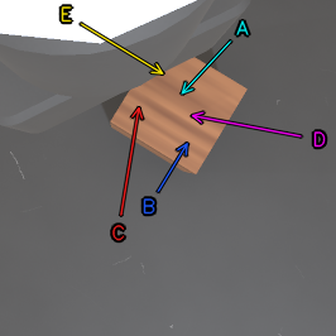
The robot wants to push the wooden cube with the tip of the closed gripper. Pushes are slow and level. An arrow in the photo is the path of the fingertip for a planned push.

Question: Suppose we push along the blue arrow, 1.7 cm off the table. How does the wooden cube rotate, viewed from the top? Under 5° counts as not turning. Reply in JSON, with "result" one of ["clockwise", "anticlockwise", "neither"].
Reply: {"result": "anticlockwise"}
